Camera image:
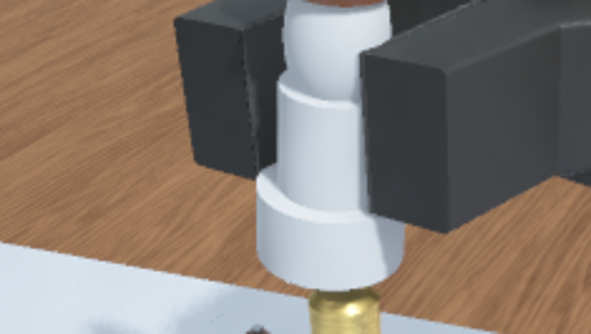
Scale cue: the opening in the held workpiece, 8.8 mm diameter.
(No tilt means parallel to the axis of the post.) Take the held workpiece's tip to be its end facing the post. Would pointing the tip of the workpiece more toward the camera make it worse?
No
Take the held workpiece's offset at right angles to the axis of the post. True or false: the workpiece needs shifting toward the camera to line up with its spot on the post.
True
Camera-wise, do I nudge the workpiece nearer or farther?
nearer
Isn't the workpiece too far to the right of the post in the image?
No
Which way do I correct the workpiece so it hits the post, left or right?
right
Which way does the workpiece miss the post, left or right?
left
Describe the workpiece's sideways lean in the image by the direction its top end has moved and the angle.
Right, 6°
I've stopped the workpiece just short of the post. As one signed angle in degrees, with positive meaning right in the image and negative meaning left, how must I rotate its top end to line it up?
-6°
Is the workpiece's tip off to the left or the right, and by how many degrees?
The left, 6°
